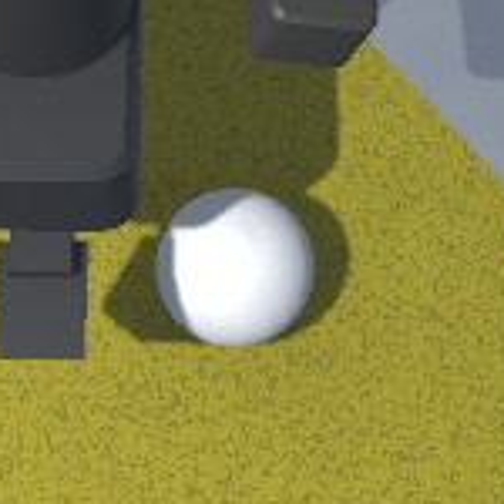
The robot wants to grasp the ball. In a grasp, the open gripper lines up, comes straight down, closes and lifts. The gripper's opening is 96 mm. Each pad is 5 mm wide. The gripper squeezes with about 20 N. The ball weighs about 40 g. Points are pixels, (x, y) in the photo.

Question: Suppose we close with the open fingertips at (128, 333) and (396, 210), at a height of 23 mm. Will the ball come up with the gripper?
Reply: Yes.
